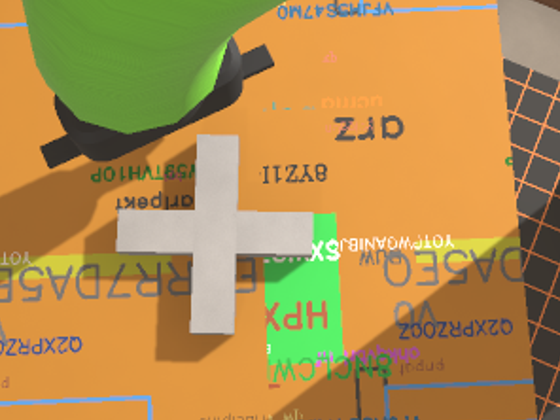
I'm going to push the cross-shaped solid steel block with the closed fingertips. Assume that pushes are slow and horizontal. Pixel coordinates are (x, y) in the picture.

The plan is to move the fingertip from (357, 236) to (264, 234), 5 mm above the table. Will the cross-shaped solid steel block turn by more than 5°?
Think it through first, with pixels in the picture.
In the picture, it goes mostly left.
The center of mass is at (215, 233).
The push's line passes through the center of mass.
Pushing left, through the center of mass, slides it with almost no turn.
Answer: No
